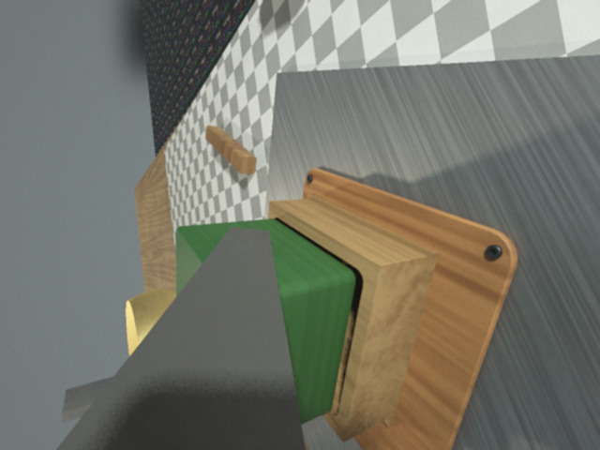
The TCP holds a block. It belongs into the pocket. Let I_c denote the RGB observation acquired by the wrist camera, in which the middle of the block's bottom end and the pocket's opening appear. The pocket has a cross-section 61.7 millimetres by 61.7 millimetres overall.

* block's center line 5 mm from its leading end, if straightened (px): (289, 308)
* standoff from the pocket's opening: 0.3 mm
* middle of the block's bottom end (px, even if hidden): (299, 305)
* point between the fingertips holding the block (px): (244, 307)
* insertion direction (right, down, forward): [0.85, -0.08, 0.53]
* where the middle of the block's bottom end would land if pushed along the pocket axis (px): (299, 305)
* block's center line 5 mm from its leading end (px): (289, 308)
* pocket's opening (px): (301, 307)
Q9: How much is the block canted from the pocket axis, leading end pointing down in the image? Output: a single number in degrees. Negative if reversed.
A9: -0.2
